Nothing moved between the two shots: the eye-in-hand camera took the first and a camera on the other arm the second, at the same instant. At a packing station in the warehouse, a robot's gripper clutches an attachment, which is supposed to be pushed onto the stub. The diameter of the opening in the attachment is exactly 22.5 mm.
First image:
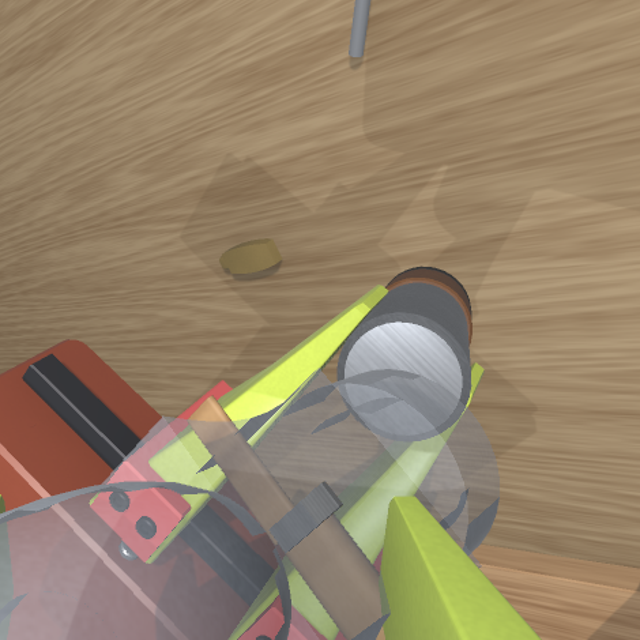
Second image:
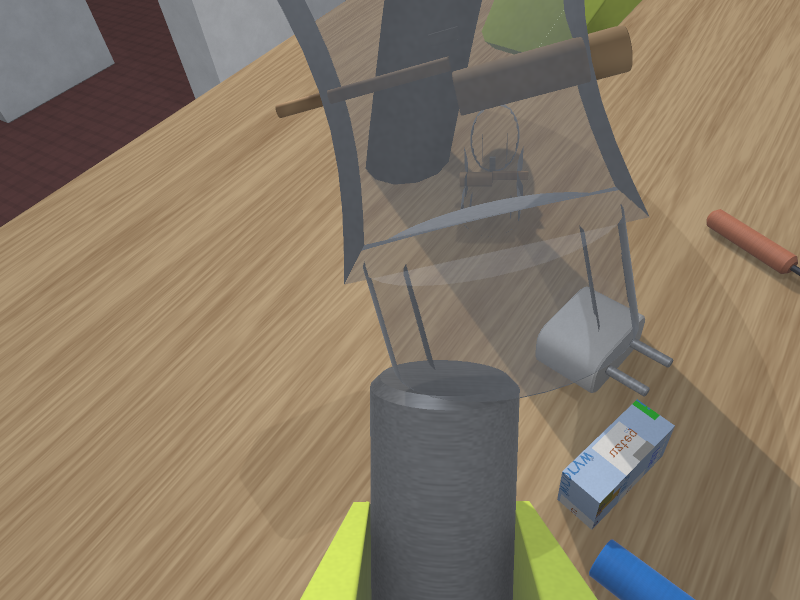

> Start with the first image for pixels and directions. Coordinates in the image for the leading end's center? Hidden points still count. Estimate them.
(398, 468)
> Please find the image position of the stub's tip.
(401, 378)
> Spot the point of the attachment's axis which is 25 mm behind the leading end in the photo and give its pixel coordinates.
(324, 512)
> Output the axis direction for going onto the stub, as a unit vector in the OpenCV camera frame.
[0.34, -0.03, 0.94]
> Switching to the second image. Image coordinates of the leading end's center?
(510, 336)
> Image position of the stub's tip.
(444, 376)
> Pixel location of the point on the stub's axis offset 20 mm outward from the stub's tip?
(446, 241)
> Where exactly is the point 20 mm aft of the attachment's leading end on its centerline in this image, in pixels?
(477, 187)
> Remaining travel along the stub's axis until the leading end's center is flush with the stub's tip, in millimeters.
8 mm
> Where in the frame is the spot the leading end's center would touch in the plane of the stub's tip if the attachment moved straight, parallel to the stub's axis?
(508, 397)
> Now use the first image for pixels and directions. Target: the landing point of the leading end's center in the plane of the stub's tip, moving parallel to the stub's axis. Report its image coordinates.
(401, 453)
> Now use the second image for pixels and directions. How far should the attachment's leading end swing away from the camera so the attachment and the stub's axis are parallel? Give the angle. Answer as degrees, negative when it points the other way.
-14
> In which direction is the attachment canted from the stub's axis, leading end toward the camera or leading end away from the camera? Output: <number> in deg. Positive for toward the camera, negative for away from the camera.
-14
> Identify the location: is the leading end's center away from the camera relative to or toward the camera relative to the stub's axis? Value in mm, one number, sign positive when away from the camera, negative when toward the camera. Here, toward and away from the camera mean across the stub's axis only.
-9
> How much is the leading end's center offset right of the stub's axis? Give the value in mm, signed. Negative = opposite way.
9
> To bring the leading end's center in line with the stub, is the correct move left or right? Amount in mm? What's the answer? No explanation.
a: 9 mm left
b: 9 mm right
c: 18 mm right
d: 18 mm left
a
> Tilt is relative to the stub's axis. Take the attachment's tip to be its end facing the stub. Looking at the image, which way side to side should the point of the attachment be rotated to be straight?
Left
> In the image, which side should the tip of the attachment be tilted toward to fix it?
Left
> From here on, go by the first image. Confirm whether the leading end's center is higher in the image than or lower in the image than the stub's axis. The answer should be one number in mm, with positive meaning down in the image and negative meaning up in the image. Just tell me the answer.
13
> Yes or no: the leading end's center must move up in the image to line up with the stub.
Yes
